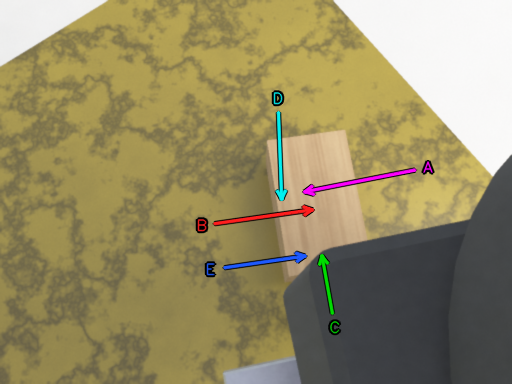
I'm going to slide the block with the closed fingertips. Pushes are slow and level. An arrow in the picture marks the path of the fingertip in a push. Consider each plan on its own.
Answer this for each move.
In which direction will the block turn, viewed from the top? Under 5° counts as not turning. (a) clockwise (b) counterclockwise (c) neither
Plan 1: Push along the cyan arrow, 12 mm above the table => b
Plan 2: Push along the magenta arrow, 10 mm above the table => b
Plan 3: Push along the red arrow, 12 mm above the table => c
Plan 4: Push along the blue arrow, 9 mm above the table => b
